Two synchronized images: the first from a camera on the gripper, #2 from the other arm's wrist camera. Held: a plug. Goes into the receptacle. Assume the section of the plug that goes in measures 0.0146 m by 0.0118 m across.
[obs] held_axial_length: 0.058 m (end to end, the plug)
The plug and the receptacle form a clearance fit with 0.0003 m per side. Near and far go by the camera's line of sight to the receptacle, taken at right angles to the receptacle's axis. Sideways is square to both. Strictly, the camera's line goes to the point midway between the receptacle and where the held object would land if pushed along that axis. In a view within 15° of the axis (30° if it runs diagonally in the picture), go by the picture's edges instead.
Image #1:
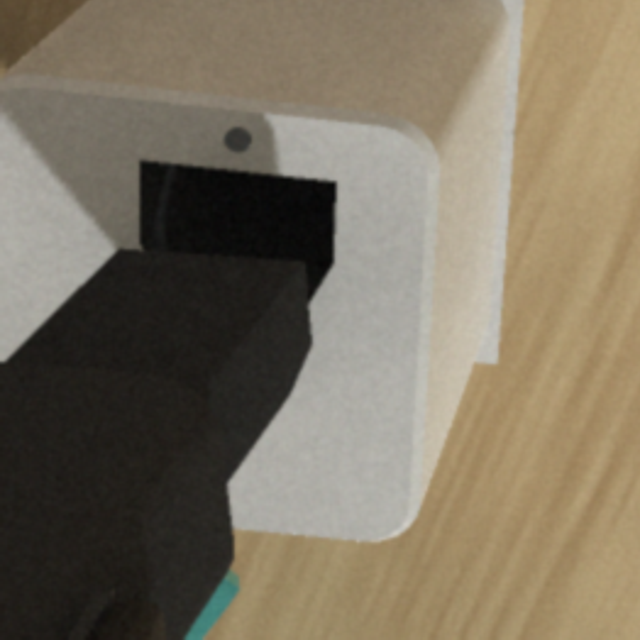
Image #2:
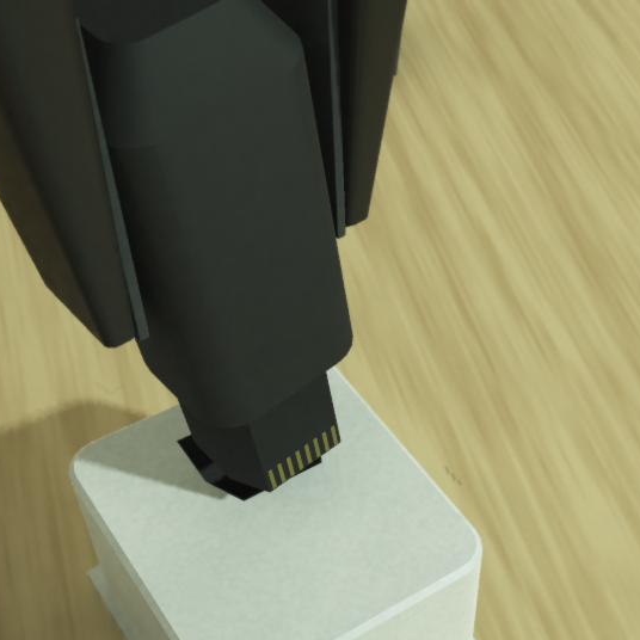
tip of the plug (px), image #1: (220, 321)
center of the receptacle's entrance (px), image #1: (237, 239)
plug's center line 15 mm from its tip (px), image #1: (104, 460)
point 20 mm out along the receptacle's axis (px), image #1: (117, 415)
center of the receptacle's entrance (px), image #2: (257, 447)
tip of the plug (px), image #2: (275, 437)
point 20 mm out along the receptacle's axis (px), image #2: (241, 329)
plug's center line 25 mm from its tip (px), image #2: (232, 289)
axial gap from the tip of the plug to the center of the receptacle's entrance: 5.0 mm
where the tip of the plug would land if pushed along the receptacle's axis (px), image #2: (278, 464)
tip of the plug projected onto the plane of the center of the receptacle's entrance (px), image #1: (246, 281)
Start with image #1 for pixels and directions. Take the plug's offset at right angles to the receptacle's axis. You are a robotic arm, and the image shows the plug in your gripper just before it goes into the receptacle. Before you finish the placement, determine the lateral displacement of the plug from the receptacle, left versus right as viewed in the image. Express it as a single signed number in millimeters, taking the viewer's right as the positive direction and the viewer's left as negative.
+2.4 mm
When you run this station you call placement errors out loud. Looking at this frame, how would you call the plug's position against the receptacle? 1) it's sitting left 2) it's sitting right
2
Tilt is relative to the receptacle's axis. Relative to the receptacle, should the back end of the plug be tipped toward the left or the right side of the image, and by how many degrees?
Toward the right side, 6 degrees
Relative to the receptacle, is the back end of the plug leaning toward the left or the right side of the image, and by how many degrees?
Toward the left side, 6 degrees
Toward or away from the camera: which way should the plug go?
Toward the camera
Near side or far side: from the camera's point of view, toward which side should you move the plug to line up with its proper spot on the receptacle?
Near side
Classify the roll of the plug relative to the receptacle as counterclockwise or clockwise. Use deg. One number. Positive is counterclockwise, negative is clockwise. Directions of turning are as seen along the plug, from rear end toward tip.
7
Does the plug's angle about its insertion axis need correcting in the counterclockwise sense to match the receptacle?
No.
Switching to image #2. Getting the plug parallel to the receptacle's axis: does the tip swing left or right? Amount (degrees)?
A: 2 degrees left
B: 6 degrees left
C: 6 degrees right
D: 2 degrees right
B
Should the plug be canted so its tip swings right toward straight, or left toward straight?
Left
